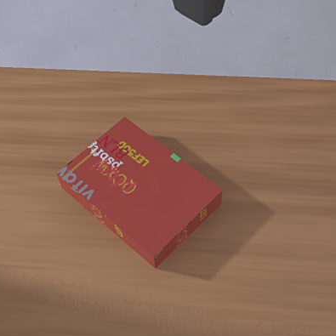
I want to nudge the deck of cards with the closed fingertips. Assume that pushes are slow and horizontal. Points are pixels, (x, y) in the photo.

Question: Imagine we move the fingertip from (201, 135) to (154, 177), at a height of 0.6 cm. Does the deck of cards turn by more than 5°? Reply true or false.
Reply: false
